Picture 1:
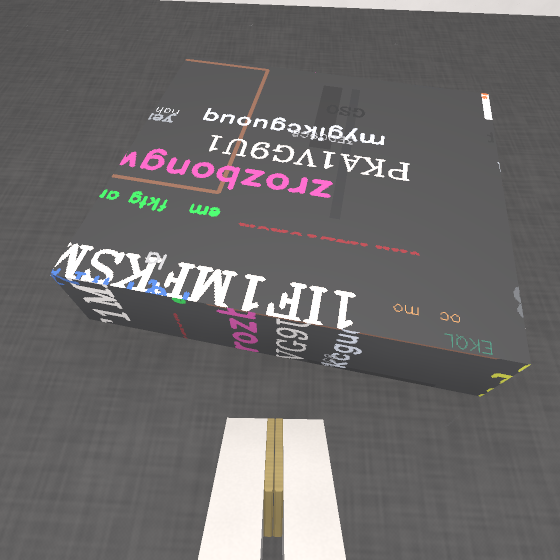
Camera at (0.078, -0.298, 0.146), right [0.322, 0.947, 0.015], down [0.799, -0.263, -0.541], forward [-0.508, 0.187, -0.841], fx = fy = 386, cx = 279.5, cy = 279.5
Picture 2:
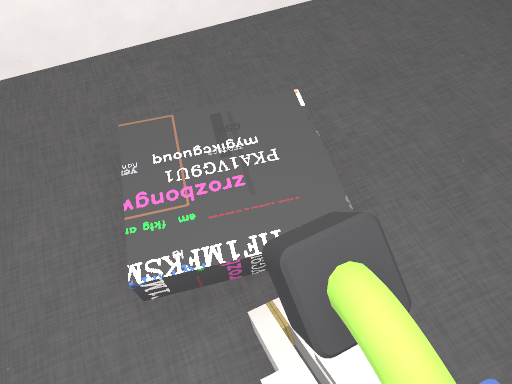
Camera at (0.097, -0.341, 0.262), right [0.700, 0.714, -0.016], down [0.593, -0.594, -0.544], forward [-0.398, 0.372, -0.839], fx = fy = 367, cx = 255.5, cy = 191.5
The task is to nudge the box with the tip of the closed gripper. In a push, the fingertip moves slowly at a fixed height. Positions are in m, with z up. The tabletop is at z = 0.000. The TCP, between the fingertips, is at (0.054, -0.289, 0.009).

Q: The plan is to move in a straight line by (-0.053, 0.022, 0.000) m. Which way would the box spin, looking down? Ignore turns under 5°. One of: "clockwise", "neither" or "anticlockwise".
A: neither
